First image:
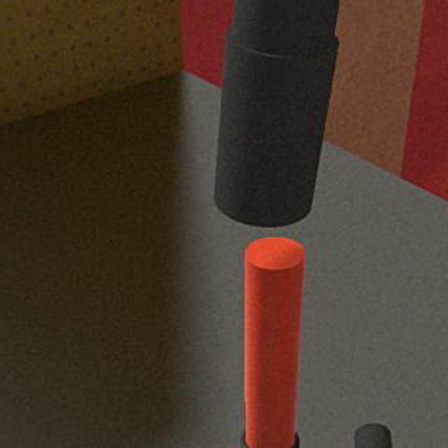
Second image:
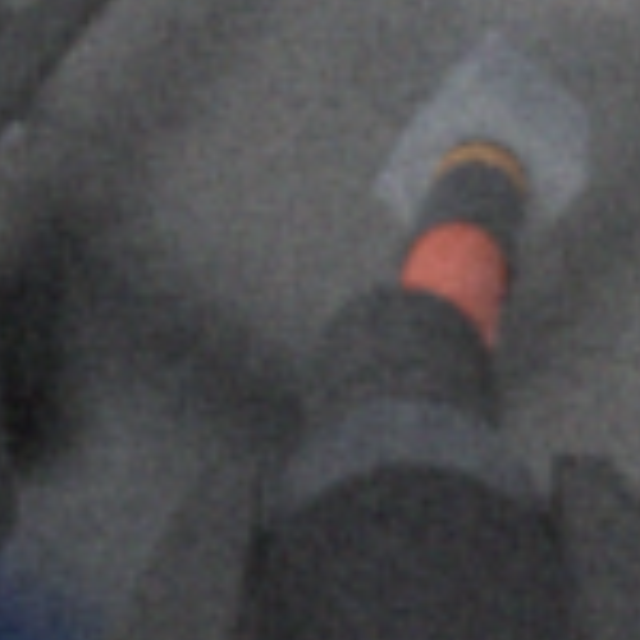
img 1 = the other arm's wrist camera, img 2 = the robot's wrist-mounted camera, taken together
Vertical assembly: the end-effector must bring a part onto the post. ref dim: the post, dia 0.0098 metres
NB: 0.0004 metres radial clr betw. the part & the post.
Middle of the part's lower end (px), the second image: [401, 370]
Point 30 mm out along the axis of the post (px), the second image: [411, 436]
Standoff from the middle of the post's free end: 9.5 mm
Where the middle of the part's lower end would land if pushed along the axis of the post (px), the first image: [261, 255]
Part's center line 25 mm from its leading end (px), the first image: [283, 33]
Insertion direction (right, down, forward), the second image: [0.12, -0.12, 0.99]
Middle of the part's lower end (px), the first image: [262, 202]
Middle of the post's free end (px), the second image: [433, 356]
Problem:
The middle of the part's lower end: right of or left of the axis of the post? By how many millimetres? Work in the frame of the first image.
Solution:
Left, 2.1 mm
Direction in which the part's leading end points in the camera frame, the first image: [-0.05, 0.73, 0.69]
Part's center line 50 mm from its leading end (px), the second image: [409, 572]
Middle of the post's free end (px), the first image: [275, 252]
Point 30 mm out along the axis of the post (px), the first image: [280, 64]
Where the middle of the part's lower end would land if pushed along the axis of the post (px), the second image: [408, 347]
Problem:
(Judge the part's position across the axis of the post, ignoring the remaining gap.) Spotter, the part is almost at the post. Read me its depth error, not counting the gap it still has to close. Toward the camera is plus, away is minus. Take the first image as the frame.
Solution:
+0.8 mm
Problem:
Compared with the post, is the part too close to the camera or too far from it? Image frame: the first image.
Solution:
Too close
